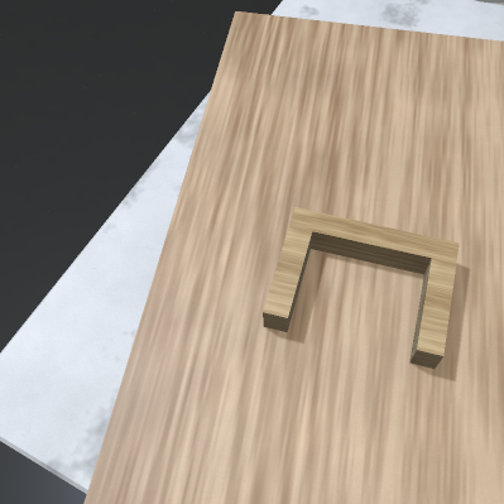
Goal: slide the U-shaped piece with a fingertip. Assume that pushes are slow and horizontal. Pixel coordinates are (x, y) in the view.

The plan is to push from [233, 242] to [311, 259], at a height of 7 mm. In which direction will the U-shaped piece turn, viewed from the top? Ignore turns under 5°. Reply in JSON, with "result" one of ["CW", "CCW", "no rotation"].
{"result": "no rotation"}
